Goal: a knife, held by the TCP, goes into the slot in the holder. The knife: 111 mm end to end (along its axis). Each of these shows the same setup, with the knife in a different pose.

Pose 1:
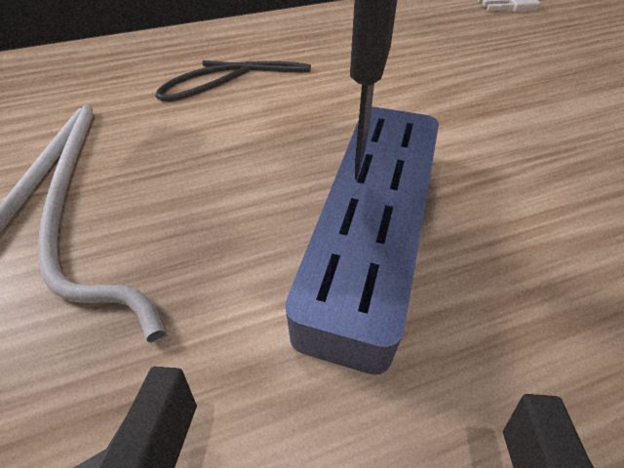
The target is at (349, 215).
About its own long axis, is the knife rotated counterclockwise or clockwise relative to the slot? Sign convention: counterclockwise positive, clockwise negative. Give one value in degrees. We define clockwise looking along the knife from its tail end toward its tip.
2.4
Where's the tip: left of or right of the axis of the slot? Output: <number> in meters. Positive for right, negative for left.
0.0020
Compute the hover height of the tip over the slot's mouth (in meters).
0.0150

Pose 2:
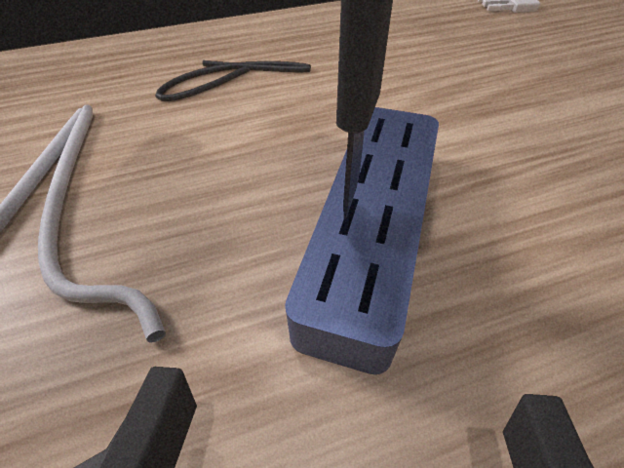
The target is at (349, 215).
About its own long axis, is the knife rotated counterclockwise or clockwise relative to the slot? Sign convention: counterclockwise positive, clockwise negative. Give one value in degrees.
0.0
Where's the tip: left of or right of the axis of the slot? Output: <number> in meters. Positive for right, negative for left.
0.0000
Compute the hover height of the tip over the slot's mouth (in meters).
0.0069

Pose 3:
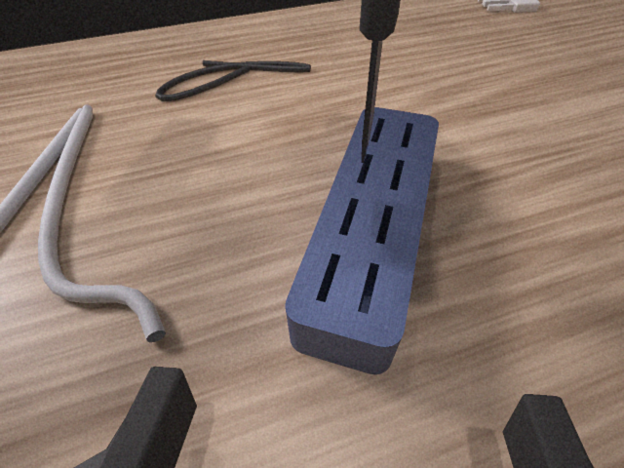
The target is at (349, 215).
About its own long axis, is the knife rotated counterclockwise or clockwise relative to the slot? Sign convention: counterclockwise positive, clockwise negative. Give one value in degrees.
4.3
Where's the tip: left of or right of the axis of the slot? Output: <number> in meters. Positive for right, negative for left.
0.0032
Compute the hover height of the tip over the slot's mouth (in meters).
0.0246

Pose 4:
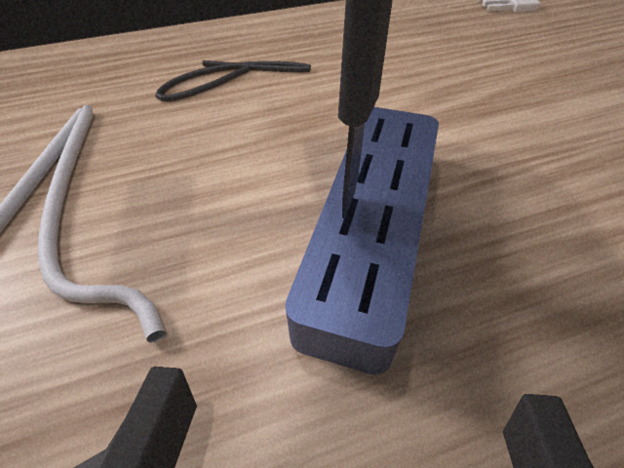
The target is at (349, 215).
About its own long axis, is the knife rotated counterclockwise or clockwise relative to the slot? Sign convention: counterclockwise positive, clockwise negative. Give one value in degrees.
-0.8
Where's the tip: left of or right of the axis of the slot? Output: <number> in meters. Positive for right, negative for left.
-0.0005
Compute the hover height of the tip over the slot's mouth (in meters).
0.0031

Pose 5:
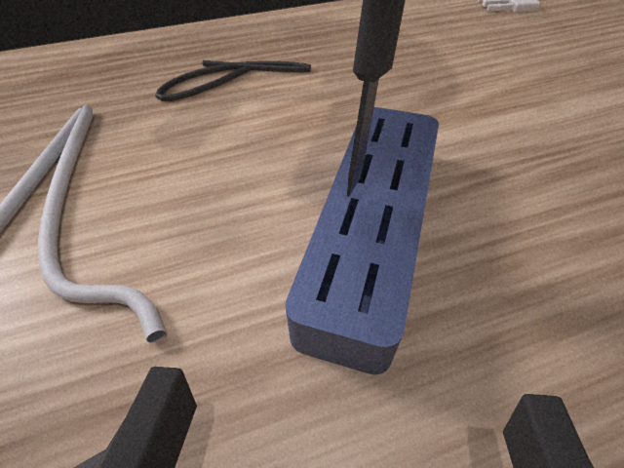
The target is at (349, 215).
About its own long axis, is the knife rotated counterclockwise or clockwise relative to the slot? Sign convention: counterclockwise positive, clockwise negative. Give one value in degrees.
-2.0
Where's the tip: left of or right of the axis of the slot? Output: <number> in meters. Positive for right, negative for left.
0.0006
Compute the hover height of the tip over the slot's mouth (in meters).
0.0125

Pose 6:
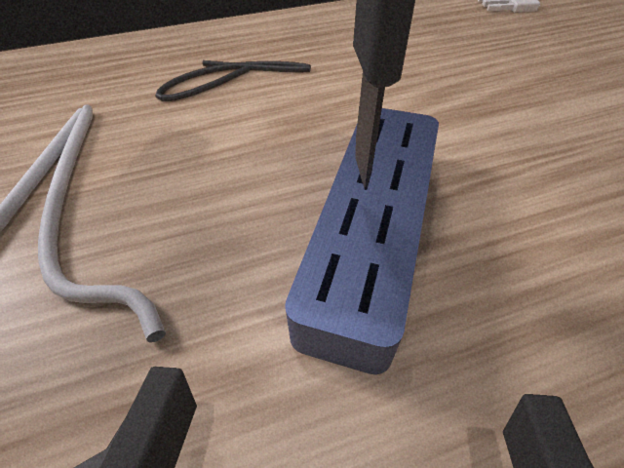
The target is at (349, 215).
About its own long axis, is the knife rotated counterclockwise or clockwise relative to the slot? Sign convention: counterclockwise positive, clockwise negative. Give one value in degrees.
23.9
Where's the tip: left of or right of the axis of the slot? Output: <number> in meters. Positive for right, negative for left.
0.0025
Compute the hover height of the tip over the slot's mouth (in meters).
0.0188

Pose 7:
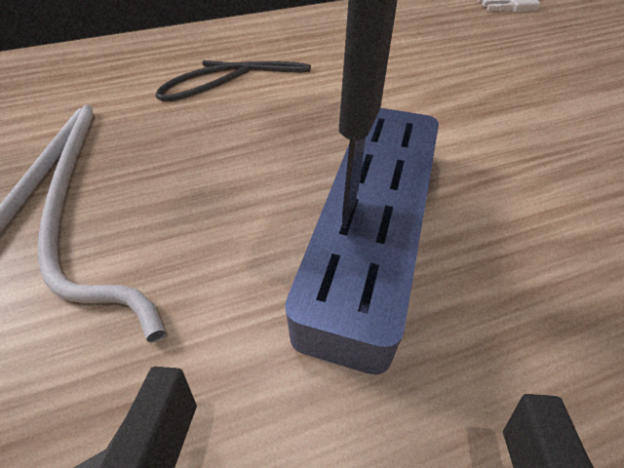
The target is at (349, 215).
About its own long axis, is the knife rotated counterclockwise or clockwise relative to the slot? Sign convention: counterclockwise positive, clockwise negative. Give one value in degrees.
-1.7
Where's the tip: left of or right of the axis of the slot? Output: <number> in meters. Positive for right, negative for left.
0.0000
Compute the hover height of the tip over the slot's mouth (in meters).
0.0010
